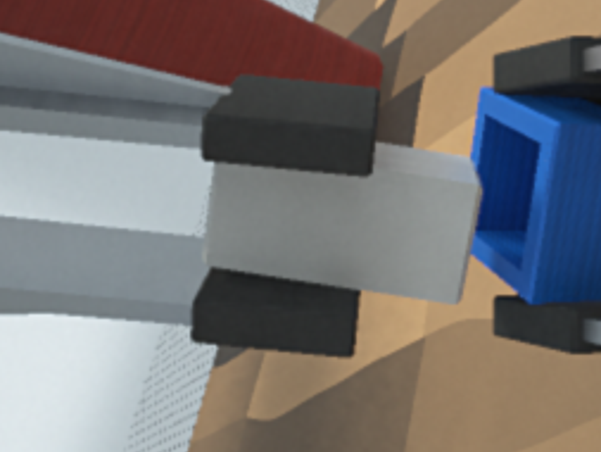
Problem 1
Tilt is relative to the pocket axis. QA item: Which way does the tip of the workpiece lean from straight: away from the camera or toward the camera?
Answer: The tip leans 19° toward the camera.

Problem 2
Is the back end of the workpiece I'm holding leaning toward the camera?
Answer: No.

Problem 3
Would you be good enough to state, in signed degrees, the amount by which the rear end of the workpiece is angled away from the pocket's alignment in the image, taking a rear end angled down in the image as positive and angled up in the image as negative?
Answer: -8°

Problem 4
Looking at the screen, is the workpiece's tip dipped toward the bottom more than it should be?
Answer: Yes

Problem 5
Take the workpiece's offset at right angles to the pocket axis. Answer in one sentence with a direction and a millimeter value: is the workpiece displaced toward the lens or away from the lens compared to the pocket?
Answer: It is displaced 2.0 mm toward the lens.

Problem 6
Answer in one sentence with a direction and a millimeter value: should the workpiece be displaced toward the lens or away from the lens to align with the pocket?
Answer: It should be displaced 2.0 mm away from the lens.

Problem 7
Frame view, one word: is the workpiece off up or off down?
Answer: down
